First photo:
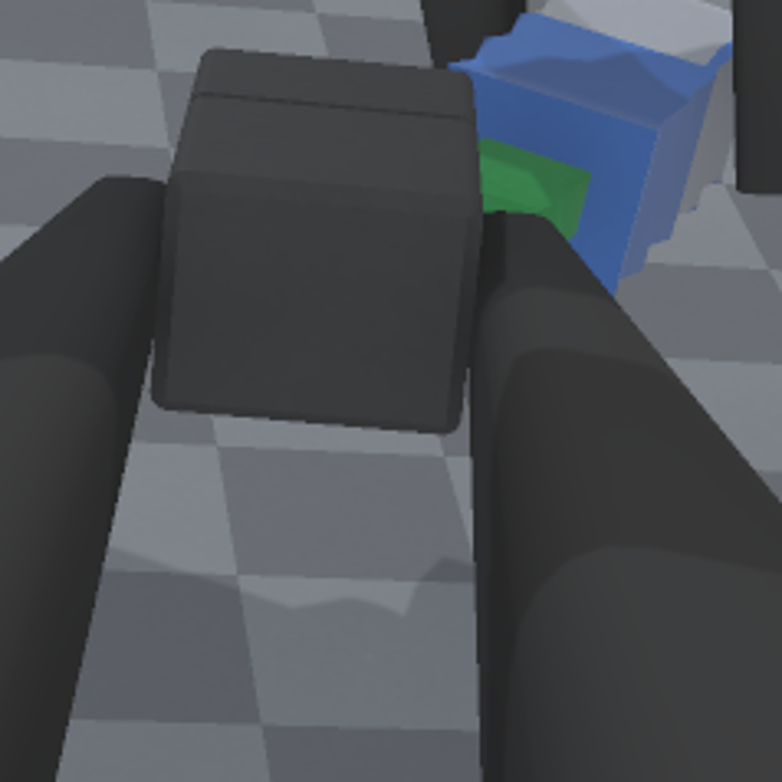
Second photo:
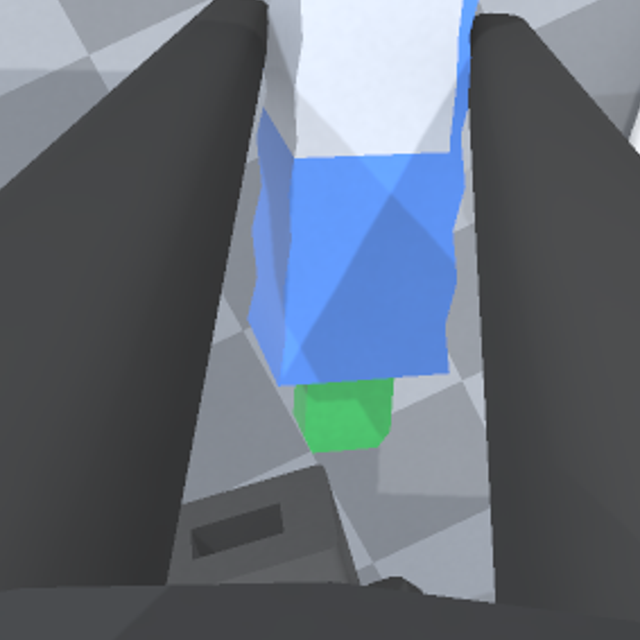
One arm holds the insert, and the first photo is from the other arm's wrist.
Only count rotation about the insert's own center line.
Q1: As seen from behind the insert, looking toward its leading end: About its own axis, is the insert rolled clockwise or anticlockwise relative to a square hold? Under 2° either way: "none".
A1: Anticlockwise
